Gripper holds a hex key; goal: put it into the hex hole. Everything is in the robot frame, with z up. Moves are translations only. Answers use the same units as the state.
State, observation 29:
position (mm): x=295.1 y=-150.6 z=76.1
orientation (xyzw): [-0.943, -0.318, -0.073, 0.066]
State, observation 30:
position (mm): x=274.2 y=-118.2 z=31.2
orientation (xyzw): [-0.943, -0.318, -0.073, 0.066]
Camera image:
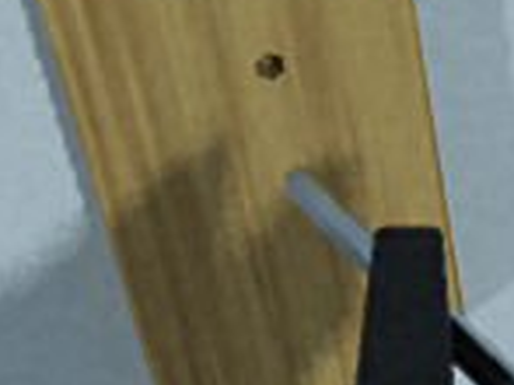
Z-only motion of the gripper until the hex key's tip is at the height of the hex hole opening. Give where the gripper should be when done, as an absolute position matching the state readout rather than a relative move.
x=274.2 y=-118.2 z=7.0
